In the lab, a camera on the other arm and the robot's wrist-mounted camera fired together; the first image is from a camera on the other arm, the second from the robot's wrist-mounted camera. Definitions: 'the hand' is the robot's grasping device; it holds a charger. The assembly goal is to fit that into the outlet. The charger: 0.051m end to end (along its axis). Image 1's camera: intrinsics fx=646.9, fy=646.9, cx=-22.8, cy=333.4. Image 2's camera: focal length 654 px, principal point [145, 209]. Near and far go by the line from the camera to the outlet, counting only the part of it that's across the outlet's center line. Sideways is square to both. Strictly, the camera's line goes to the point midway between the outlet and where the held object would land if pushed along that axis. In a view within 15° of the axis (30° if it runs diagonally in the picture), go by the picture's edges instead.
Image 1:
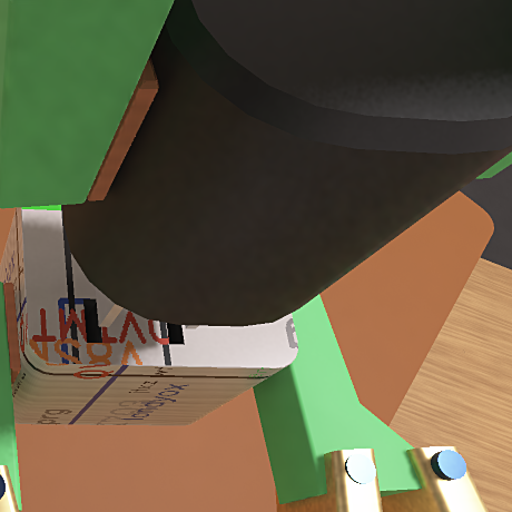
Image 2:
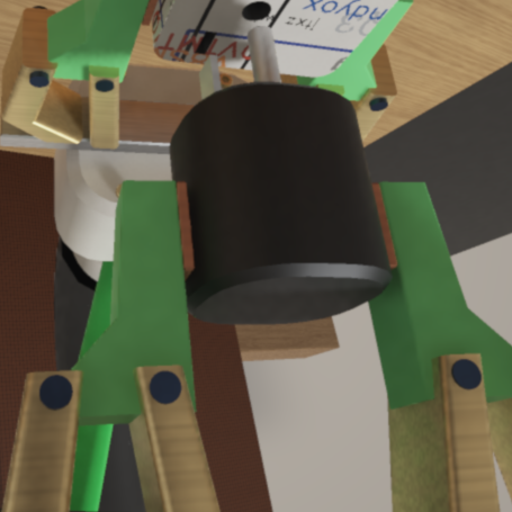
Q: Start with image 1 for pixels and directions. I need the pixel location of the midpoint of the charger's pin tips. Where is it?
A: [140, 277]
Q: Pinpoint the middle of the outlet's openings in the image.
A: [130, 291]
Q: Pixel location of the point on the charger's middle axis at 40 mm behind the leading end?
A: [286, 75]
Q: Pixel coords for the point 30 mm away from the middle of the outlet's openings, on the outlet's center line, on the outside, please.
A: [214, 174]
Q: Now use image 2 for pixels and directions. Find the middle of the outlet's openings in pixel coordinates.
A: [244, 30]
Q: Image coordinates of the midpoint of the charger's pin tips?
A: [247, 51]
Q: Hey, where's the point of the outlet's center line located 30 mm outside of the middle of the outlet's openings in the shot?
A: [264, 164]
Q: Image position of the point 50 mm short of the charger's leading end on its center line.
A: [284, 298]
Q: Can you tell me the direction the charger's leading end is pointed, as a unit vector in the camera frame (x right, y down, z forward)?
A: [-0.06, -0.92, 0.40]
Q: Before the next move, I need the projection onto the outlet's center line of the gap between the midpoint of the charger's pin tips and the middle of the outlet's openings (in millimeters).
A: 4.9 mm
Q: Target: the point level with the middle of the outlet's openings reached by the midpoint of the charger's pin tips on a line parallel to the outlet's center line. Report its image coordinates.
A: [243, 31]
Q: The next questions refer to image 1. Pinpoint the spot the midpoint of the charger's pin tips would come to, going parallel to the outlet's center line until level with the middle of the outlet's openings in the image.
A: [129, 291]
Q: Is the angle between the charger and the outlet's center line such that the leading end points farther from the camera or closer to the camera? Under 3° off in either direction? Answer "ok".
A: ok
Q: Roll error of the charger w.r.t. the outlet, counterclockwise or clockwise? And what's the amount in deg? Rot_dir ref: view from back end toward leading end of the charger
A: 0°
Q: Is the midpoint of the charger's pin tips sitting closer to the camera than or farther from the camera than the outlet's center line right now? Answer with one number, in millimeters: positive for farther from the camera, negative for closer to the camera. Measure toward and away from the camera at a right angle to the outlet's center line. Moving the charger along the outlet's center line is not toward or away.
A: -0.1
